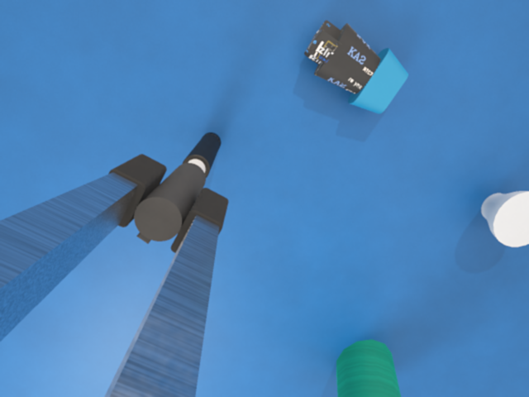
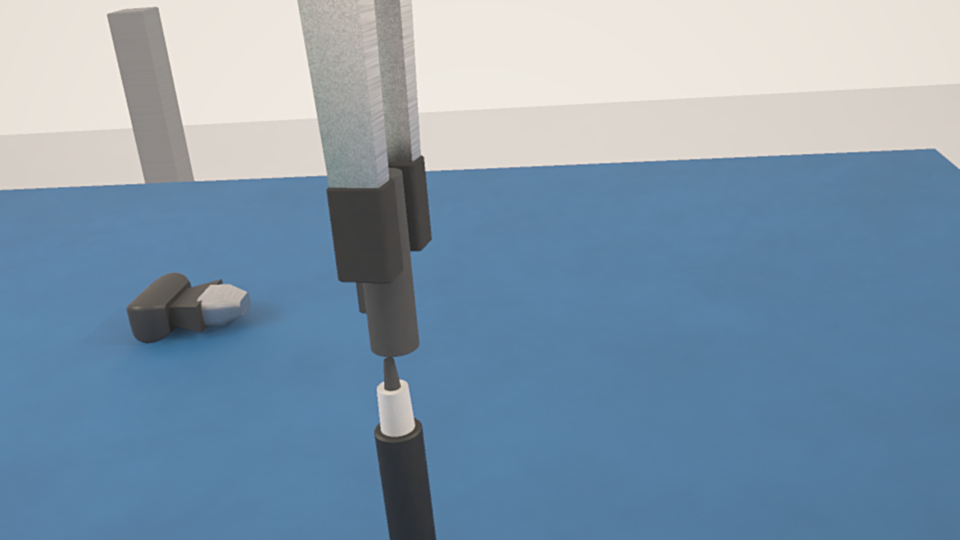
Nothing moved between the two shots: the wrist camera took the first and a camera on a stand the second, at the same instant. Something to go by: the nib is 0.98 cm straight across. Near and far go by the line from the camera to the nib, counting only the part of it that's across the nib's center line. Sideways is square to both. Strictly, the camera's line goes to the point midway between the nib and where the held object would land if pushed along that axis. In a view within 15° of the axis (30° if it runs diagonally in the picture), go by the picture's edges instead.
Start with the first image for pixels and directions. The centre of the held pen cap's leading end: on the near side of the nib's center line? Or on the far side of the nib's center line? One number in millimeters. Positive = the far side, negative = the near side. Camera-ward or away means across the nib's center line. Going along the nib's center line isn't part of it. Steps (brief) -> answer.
The first image: leading end at (189, 178), nib at (188, 180)
The second image: leading end at (395, 346), nib at (388, 359)
Let g be the gap along the axis, d the offset away from the first image's camera, and s the offset to the right in the first image
s ≈ -0.1 mm
In the first image it looks -1.1 mm out along the axis: 0.31 g + 0.95 d = -1.1
In the second image it looks 3.2 mm out along the axis: 0.89 g + 0.2 d - 0.41 s = 3.2
Solving: g = 4.1 mm, d = -2.5 mm
Answer: -2.5

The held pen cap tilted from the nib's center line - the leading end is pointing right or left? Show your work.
Leading end at (189, 178)
30 mm back along its center line: (173, 199)
If it were straight, that would be at (176, 200)
The difference has a component of 3.2 px left
At about 2.98 px/mm, that's 3.2 / 2.98 = 1.1 mm
Its rear end leans asin(1.1 / 30) = 2° that way, so its leading end points right
Answer: Right

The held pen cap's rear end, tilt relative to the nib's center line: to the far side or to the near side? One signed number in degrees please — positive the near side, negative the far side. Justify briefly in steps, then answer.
Leading end at (189, 178)
30 mm back along its center line: (173, 199)
If it were straight, that would be at (176, 200)
The difference has a component of 0.1 px to the near side
At about 2.73 px/mm, that's 0.1 / 2.73 = 0.0 mm
Its rear end leans asin(0.0 / 30) = 0° that way
Answer: 0
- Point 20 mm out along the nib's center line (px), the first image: (180, 194)
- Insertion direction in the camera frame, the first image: [-0.06, -0.32, 0.95]
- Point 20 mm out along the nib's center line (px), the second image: (380, 294)
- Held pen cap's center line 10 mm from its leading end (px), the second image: (391, 314)
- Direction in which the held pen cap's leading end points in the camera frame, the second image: [0.07, 0.94, 0.35]
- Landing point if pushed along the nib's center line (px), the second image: (397, 359)
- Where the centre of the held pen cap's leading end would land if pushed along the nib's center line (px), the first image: (191, 175)
